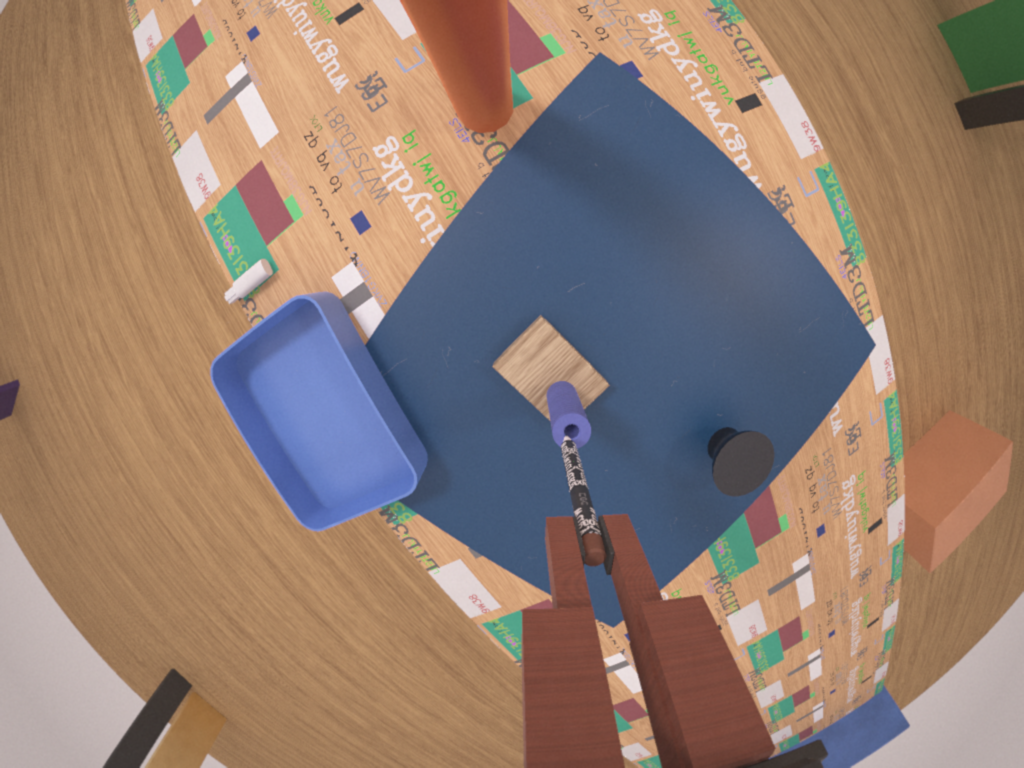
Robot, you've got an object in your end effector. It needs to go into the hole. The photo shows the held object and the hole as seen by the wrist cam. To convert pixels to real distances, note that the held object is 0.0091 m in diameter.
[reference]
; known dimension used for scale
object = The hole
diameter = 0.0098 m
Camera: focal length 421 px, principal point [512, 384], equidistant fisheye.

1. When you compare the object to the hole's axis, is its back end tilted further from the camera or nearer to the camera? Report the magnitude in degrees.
further, 0.2 degrees
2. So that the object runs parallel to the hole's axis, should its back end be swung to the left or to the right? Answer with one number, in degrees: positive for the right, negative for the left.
-0.3
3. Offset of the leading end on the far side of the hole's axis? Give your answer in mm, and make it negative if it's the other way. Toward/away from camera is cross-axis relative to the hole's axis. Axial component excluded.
0.7
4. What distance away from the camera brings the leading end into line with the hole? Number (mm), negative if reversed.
-0.7
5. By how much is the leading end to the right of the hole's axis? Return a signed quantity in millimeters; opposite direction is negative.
-4.3
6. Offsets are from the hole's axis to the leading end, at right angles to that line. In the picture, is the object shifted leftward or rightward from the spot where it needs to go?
It's shifted leftward.
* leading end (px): [565, 435]
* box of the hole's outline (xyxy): [564, 424, 579, 438]
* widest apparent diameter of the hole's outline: 15 px
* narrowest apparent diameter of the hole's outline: 14 px
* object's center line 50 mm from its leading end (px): [574, 472]
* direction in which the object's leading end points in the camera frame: [0.02, -0.27, 0.96]
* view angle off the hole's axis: 22.9 degrees
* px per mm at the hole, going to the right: 1.6
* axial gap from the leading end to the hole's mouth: 1.8 mm
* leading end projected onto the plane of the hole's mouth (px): [565, 434]
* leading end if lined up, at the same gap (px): [572, 432]
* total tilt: 0.3 degrees
